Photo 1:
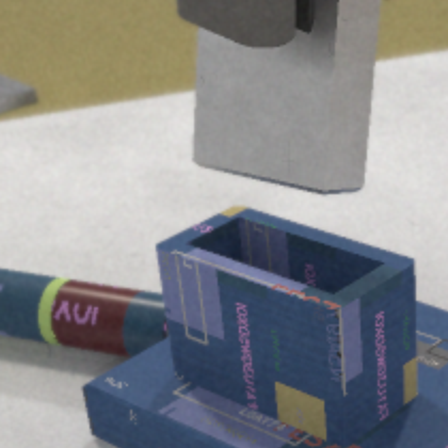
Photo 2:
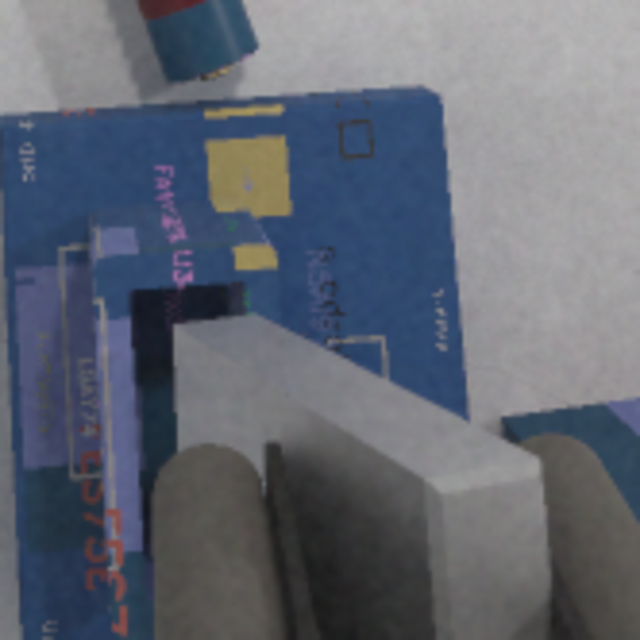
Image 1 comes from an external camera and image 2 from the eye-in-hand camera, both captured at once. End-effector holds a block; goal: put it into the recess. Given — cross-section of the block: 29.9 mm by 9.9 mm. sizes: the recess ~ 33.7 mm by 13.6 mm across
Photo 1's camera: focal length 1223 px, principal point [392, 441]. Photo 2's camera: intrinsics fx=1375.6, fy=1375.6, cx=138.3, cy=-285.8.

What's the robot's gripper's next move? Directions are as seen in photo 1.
Tilt the block's tail end 9° left and 14° towards the camera, pivoting on its tip. Move the block 2 mm towards the camera. Then slide it straight in.
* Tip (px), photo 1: [275, 179]
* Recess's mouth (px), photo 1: [282, 253]
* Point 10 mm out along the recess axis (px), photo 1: [278, 198]
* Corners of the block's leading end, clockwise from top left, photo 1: [199, 166], [233, 164], [356, 192], [322, 195]
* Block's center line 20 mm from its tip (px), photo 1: [284, 53]
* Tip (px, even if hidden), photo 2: [219, 466]
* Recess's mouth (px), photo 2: [195, 438]
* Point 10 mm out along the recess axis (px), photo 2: [204, 473]
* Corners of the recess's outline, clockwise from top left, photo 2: [128, 290], [244, 281], [264, 589], [146, 600]
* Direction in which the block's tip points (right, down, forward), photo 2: [-0.32, 0.20, 0.93]
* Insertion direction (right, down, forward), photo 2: [-0.05, 0.14, 0.99]
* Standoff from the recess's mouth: 13 mm
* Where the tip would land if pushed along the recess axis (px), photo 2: [207, 423]
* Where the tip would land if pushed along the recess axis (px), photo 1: [281, 247]
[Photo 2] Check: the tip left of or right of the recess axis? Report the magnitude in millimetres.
Right, 2 mm
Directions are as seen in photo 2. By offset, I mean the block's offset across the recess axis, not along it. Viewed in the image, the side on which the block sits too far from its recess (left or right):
Right
